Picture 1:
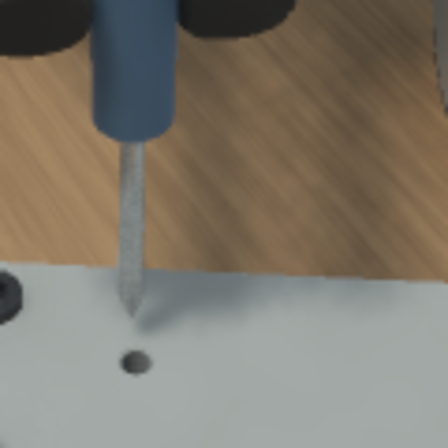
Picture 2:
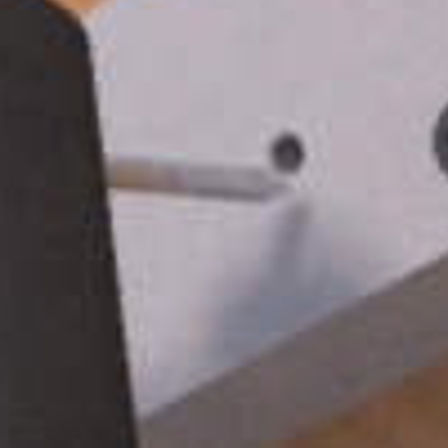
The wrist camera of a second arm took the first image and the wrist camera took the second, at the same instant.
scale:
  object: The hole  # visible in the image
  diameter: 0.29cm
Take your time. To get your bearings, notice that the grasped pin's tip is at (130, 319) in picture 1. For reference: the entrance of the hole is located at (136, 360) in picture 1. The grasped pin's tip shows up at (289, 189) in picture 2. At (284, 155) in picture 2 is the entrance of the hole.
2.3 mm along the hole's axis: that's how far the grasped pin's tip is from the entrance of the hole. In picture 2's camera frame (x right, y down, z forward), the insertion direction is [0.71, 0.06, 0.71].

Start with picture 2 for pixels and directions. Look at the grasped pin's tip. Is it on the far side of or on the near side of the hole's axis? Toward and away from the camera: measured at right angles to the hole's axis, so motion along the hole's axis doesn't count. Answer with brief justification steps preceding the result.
Picture 2: tip at (289, 189), hole at (284, 155)
Picture 1: tip at (130, 319), hole at (136, 360)
Let g be the gap along the axis, d the offset away from picture 2's camera, and s the offset downward in picture 2
s ≈ 2.3 mm
In picture 2 it looks -0.6 mm out along the axis: 0.58 g + 0.81 d - 0.01 s = -0.6
In picture 1 it looks 3.9 mm out along the axis: 0.63 g - 0.43 d + 0.64 s = 3.9
Solving: g = 2.3 mm, d = -2.3 mm
Final answer: Near side
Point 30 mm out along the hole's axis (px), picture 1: (139, 130)
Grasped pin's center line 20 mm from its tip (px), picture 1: (132, 170)
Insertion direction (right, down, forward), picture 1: [0.00, 0.78, 0.63]
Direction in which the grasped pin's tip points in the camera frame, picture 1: [0.00, 0.78, 0.63]
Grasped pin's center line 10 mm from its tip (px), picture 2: (201, 181)
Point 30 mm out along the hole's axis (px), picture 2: (4, 124)
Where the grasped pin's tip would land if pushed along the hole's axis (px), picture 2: (308, 190)
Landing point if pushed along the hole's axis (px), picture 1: (130, 334)
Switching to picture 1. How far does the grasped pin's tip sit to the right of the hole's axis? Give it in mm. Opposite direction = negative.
-0.6
